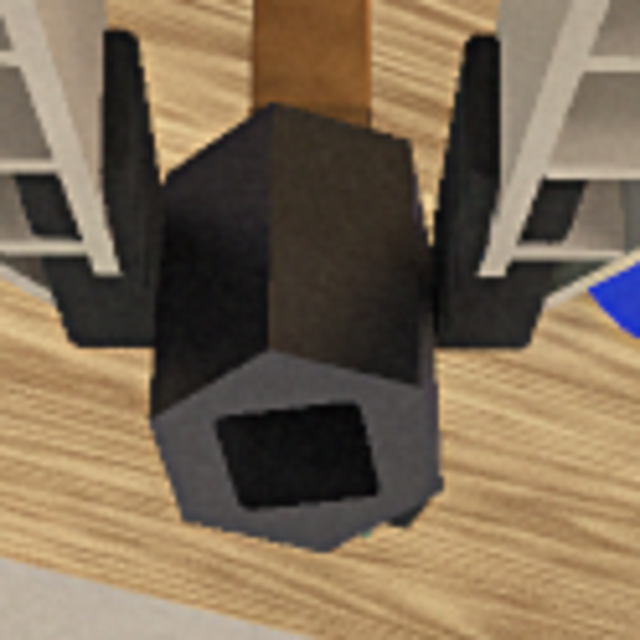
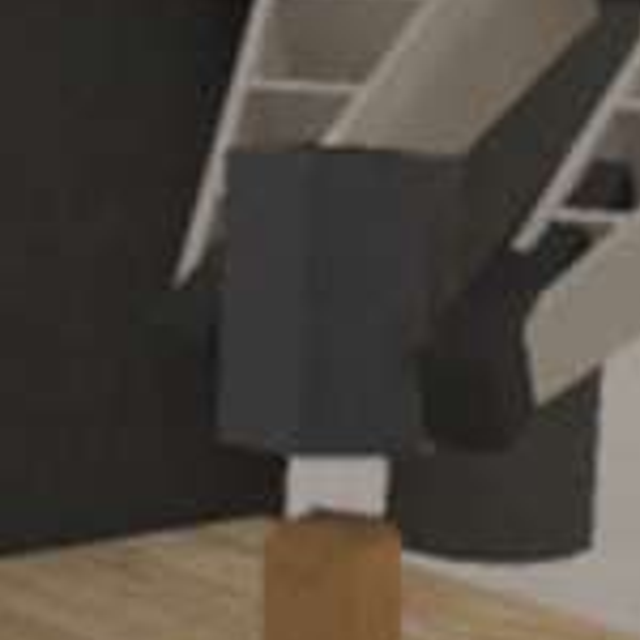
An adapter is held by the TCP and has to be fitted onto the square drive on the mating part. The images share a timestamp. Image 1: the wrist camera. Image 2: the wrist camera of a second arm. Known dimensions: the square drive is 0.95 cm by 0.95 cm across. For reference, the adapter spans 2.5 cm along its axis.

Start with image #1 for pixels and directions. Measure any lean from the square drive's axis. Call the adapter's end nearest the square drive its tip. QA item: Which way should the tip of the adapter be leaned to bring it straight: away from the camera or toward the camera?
The tip should be leaned 2° toward the camera.

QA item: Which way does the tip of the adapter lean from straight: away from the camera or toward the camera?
The tip leans 2° away from the camera.
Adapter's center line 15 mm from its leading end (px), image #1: [298, 348]
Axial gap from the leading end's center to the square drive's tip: 6.3 mm
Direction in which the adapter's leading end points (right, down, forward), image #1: [0.00, -0.75, 0.66]
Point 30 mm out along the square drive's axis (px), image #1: [308, 466]
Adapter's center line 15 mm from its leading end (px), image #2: [342, 271]
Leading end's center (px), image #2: [336, 441]
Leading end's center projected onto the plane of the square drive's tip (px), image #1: [300, 150]

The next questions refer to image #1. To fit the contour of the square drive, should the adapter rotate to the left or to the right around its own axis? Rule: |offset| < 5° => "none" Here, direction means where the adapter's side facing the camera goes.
Right

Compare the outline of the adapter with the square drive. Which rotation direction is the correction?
Clockwise

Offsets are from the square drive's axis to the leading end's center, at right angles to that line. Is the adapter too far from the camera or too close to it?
Too close to the camera, by 2.0 mm.

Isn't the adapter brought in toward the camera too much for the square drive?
Yes
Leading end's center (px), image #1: [299, 207]
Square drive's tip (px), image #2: [332, 516]
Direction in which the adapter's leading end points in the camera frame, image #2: [-0.05, 0.98, 0.21]

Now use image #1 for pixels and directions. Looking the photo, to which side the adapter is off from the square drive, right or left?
Left

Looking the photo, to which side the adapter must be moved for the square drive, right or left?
Right
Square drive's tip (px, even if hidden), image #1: [310, 168]
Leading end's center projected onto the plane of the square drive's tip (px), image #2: [335, 511]

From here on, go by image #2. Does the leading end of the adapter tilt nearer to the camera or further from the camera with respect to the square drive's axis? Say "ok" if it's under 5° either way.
ok

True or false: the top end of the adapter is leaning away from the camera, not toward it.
True
